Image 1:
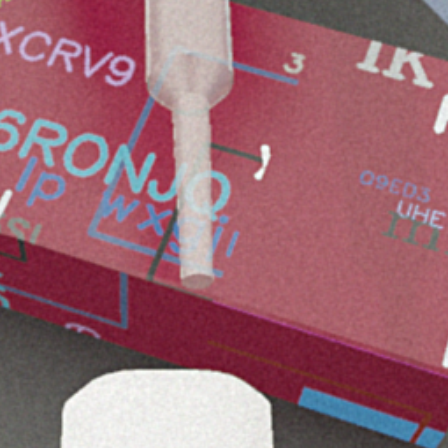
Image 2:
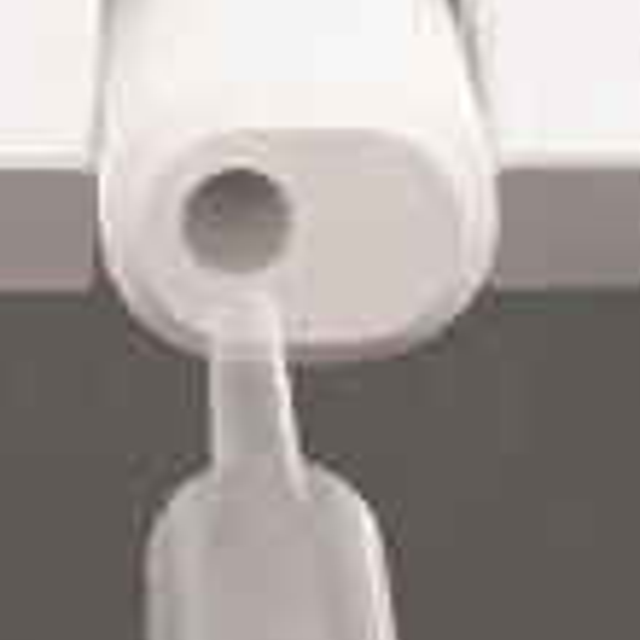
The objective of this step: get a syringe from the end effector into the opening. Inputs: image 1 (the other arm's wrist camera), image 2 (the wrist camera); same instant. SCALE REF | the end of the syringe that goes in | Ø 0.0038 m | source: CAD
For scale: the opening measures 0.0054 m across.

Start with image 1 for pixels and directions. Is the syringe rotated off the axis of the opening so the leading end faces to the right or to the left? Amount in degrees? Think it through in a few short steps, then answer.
Leading end at (197, 281)
30 mm back along its center line: (188, 40)
If it were straight, that would be at (189, 40)
The difference has a component of 1.1 px to the left
At about 9.24 px/mm, that's 1.1 / 9.24 = 0.1 mm
Its tail end leans asin(0.1 / 30) = 0° that way
So: 0°
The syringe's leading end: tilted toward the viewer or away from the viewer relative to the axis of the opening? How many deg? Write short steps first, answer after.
Leading end at (197, 281)
30 mm back along its center line: (188, 40)
If it were straight, that would be at (189, 40)
The difference has a component of 0.0 px toward the viewer
At about 6.49 px/mm, that's 0.0 / 6.49 = 0.0 mm
Its tail end leans asin(0.0 / 30) = 0° that way
So: 0°
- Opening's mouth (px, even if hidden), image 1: (199, 392)
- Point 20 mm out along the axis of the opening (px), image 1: (193, 210)
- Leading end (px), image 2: (242, 318)
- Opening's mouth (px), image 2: (236, 222)
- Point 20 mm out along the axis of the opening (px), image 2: (251, 395)
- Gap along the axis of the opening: 11.7 mm
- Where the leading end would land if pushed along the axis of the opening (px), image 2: (234, 221)
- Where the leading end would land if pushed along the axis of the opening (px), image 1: (201, 392)
